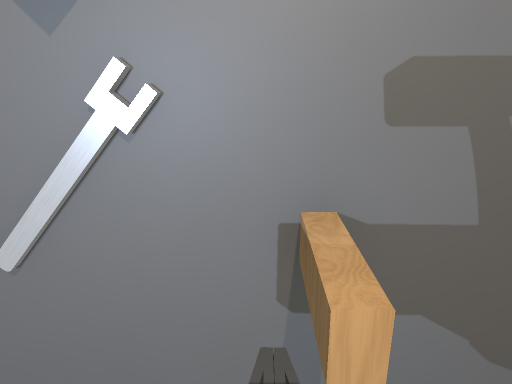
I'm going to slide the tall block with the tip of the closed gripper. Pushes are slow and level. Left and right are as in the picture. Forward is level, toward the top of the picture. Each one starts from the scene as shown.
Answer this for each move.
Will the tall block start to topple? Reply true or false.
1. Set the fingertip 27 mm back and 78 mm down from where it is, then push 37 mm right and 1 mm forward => true
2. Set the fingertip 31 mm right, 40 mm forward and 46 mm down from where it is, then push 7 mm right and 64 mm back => true
